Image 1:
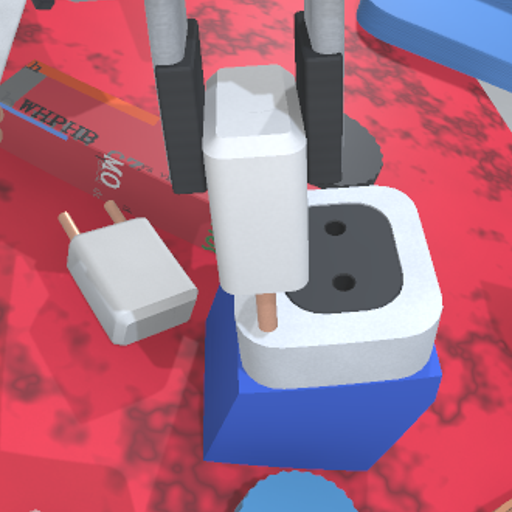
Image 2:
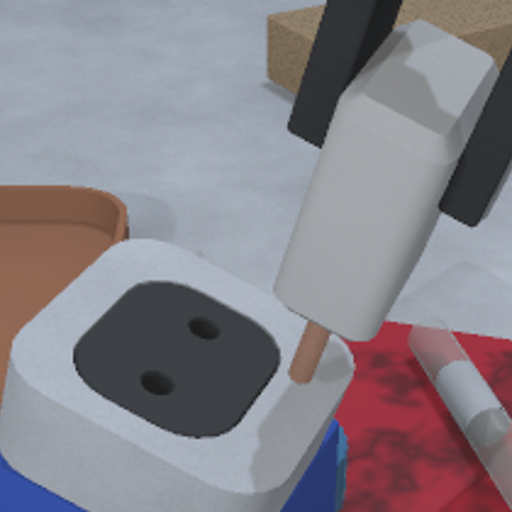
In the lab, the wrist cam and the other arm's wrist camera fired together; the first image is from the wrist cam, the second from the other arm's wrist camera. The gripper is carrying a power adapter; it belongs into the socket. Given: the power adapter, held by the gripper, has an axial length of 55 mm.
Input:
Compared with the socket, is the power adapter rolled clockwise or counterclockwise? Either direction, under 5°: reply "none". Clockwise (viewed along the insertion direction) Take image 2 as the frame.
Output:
none

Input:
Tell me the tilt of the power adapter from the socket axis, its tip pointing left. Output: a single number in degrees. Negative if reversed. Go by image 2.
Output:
-1

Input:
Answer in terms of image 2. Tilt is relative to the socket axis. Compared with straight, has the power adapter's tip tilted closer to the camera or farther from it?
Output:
Farther from the camera.

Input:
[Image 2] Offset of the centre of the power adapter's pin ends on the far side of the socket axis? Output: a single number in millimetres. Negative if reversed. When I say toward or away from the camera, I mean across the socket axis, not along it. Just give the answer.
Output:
12

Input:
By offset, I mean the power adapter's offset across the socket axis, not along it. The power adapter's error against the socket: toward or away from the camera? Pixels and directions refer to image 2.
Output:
Away
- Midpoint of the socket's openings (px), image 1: x=339, y=253
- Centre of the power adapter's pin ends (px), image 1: x=265, y=296
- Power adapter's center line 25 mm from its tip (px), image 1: x=259, y=217
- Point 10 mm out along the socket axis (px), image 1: x=340, y=227
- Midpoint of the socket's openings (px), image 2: x=181, y=354
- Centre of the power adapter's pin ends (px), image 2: x=318, y=346
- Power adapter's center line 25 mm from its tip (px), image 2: x=363, y=237
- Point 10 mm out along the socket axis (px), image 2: x=196, y=309
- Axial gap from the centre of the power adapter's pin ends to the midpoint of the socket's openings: 4 mm
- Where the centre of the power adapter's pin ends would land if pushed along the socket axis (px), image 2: x=311, y=362
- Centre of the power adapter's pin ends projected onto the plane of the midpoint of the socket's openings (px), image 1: x=266, y=306

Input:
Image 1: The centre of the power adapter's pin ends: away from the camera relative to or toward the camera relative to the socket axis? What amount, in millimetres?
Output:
17 mm toward

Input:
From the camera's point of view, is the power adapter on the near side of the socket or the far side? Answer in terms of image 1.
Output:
The near side.
